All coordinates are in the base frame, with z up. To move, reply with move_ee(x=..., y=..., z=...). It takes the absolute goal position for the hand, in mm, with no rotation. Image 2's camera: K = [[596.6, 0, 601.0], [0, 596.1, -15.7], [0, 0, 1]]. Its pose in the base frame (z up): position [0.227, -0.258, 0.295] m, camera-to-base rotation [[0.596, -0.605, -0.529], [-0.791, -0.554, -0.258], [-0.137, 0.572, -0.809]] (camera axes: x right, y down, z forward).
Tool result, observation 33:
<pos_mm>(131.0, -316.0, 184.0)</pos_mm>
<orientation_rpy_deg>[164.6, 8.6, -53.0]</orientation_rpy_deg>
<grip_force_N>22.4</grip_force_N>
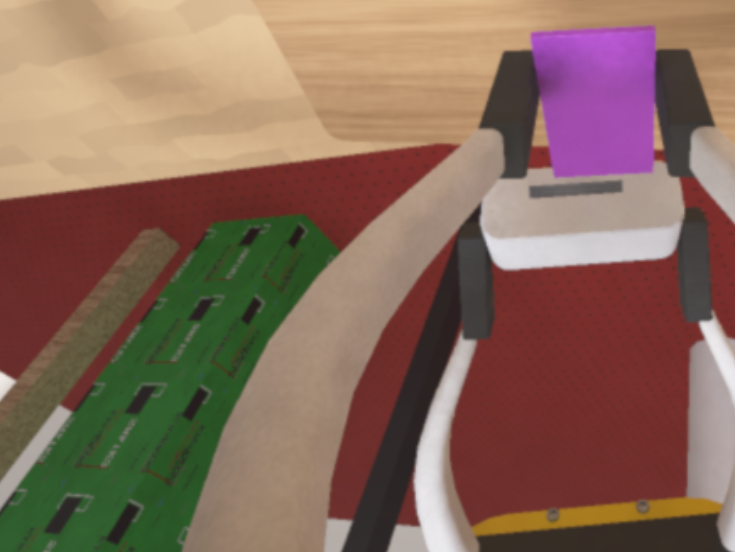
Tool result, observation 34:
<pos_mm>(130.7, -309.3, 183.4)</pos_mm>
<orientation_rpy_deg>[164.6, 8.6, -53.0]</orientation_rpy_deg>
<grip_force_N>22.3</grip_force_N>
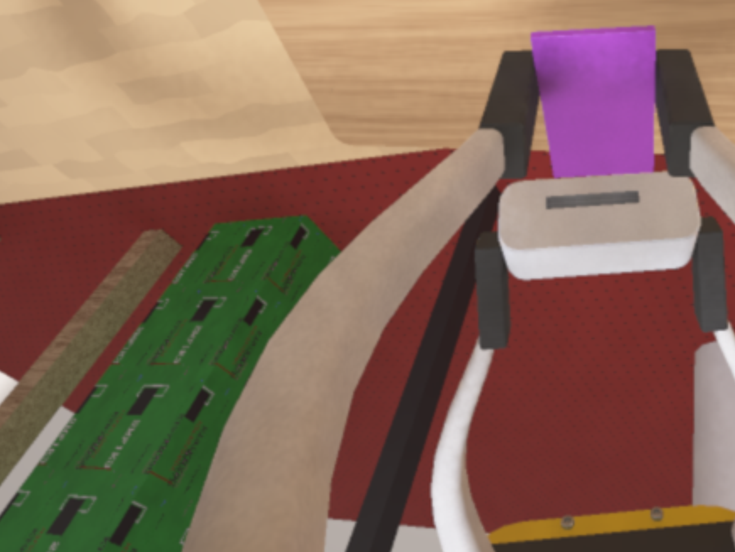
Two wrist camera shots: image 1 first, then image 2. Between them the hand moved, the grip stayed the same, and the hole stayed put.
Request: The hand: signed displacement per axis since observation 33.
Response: (-0.3, 6.7, -0.6)
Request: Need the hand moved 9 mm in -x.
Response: move_ee(x=121.7, y=-309.3, z=183.4)
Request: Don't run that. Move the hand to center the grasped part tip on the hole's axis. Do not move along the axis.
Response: move_ee(x=128.9, y=-305.5, z=179.4)
